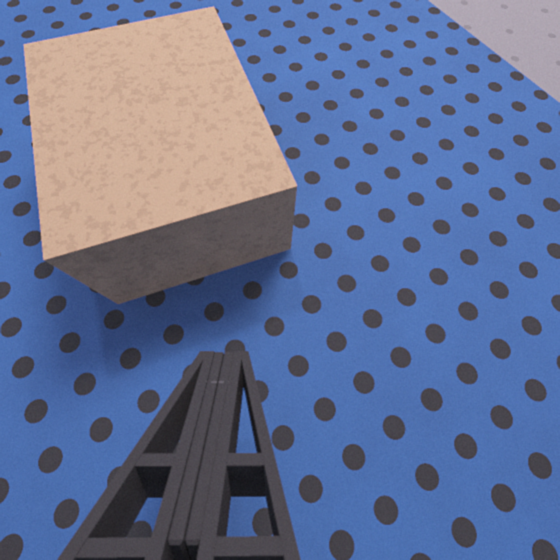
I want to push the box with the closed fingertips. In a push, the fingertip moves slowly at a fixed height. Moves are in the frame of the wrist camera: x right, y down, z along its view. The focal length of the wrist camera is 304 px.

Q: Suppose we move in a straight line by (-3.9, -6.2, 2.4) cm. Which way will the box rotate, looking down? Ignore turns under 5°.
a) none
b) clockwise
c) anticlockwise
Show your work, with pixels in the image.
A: The push goes from (225, 365) to (128, 172).
In the image, it goes mostly up.
The center of mass is at (166, 153). Projected to the push's height, it's at (157, 133).
The push's line passes left of the center of mass.
Pushing up, left of the center of mass, turns it clockwise.
Answer: b
